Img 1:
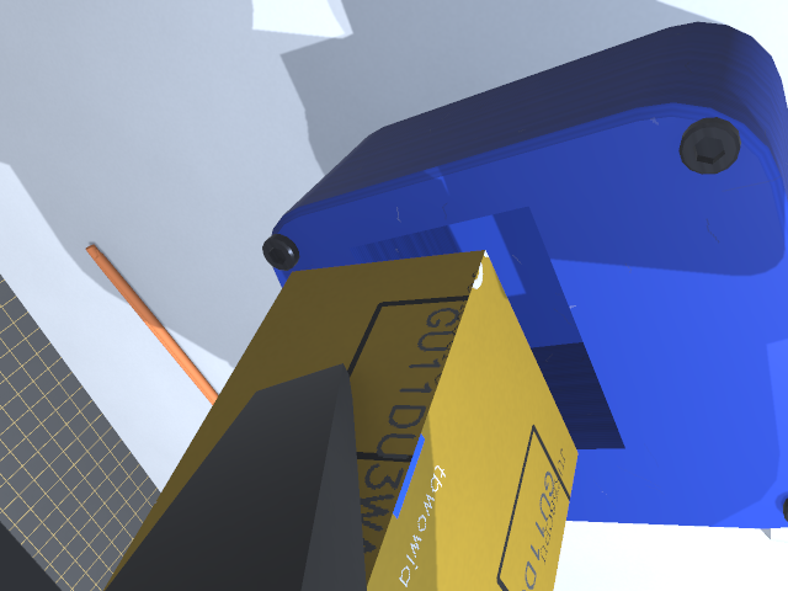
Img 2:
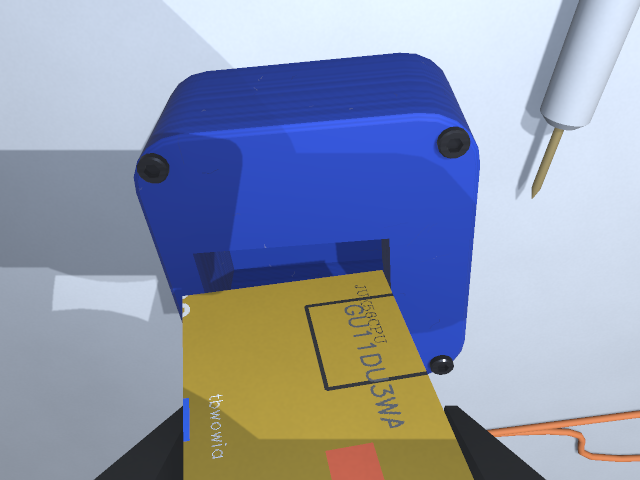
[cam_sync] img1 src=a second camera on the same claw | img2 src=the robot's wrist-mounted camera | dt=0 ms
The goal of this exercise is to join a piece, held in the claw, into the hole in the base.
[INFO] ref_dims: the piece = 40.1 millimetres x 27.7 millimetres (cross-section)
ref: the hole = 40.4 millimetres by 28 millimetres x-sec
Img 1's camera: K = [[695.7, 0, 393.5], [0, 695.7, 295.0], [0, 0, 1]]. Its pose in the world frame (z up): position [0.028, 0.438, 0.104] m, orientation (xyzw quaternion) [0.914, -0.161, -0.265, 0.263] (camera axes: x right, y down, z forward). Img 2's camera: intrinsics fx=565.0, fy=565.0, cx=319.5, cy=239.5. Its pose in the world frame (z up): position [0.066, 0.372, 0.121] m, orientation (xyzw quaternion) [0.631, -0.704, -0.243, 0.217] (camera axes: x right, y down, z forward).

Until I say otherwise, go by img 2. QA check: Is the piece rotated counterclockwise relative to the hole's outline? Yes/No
No
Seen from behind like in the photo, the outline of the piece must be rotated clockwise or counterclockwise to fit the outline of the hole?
counterclockwise
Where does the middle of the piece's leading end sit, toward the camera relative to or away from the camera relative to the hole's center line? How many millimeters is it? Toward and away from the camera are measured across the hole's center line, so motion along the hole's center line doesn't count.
4.2 mm away
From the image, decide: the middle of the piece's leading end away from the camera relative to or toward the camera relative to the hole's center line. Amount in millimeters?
4.2 mm away
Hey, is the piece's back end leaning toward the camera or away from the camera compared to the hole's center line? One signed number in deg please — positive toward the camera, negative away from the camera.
1
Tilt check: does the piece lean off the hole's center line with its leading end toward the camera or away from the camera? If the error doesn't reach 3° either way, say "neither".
neither
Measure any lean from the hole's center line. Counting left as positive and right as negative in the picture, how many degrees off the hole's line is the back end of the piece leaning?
-11°
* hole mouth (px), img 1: (487, 348)
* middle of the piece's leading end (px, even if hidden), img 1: (444, 360)
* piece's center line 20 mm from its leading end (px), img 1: (399, 487)
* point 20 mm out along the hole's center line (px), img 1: (438, 449)
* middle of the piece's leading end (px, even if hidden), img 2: (286, 326)
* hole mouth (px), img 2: (298, 295)
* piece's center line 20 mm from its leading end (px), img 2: (302, 403)
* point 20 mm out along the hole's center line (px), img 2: (295, 368)
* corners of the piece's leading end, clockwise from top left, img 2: (189, 295), (374, 271), (368, 353), (205, 378)
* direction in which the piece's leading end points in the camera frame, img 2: [-0.19, -0.60, 0.78]
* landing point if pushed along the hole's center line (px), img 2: (287, 308)
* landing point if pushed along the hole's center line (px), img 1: (457, 336)
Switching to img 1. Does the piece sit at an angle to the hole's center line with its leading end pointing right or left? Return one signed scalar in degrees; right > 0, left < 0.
-7
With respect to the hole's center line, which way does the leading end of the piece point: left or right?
left
